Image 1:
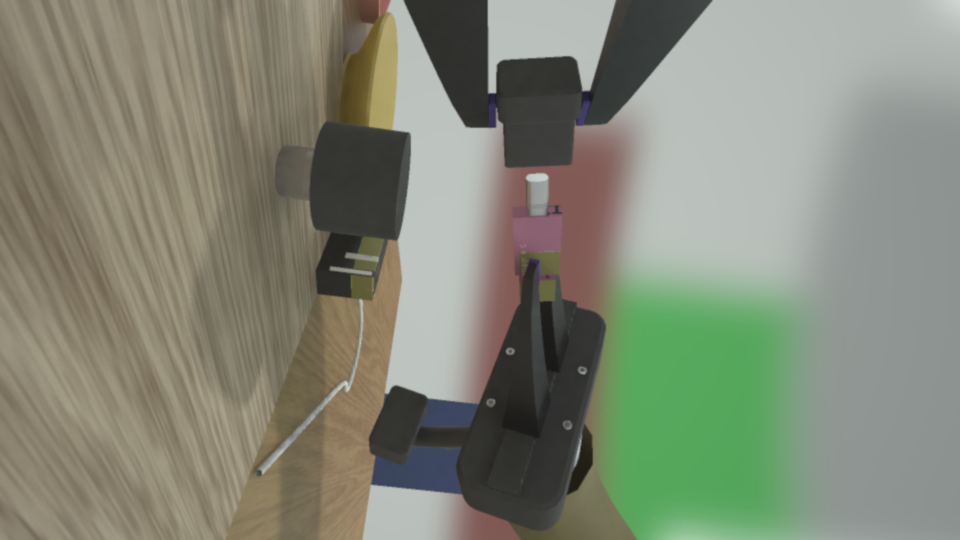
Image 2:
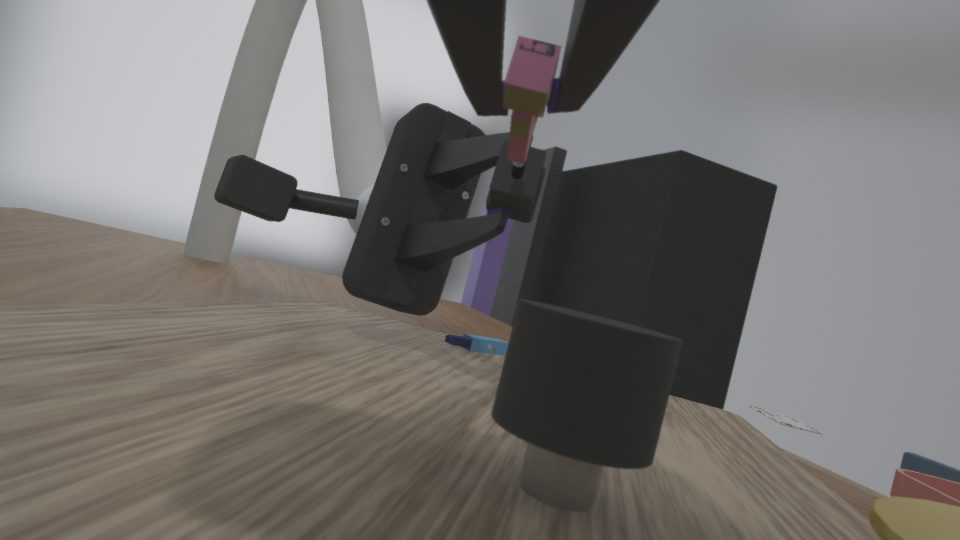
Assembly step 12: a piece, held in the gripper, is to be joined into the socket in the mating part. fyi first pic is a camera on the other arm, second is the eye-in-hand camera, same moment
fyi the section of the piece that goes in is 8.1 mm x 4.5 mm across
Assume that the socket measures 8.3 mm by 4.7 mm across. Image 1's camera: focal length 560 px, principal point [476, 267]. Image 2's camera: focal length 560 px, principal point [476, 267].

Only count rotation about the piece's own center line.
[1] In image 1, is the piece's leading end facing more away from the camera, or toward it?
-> toward
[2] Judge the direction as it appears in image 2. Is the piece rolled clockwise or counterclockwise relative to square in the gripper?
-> clockwise
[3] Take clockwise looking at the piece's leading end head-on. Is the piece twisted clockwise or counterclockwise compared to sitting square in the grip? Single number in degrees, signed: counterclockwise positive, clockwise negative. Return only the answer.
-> 19
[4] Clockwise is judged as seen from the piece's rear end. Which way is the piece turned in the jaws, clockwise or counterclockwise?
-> clockwise
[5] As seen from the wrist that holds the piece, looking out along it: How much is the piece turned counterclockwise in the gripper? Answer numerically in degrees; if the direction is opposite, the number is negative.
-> -19
